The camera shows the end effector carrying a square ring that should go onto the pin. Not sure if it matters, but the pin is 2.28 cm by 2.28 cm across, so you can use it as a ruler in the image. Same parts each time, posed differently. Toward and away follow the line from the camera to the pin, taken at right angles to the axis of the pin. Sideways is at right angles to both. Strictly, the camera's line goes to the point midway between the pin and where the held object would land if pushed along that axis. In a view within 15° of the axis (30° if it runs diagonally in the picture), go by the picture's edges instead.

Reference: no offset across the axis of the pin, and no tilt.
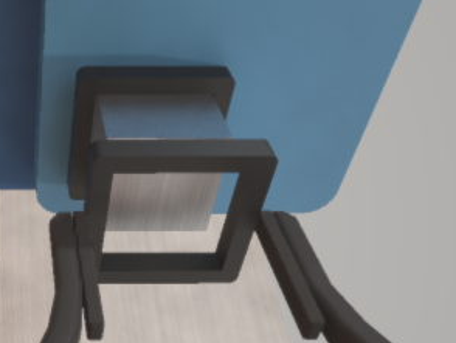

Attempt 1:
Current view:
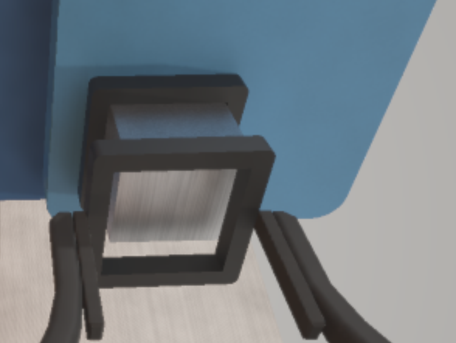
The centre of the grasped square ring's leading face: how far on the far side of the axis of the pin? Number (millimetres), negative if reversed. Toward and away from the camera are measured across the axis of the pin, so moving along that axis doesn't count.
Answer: -2
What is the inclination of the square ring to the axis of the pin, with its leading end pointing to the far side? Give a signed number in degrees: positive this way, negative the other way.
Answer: 2.7
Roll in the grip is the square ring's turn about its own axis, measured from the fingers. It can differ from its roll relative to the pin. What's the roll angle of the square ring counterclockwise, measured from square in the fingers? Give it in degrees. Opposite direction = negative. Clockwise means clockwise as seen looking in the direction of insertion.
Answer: 0.1
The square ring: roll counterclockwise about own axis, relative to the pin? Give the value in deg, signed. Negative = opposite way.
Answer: 0.0
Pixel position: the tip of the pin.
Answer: (175, 197)
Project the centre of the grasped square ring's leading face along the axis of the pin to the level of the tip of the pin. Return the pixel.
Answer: (160, 195)
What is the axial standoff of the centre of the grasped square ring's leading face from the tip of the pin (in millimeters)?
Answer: 4 mm

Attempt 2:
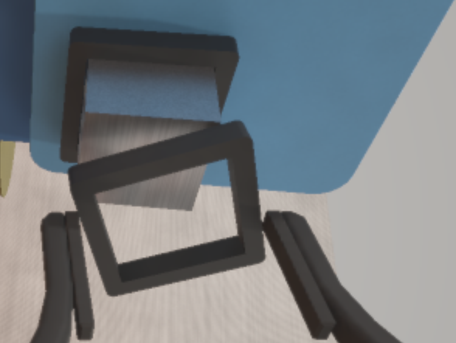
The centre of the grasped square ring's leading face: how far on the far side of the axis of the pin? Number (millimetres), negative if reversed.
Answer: 7
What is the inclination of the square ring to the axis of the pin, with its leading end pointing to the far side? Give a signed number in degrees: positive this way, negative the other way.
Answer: 6.6
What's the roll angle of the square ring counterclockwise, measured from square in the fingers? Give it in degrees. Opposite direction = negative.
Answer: 19.2
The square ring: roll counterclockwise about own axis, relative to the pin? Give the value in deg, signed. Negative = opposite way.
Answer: 19.2
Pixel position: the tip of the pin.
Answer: (141, 164)
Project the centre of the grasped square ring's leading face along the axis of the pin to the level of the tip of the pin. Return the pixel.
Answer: (165, 190)
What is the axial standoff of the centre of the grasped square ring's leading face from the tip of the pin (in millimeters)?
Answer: 4 mm
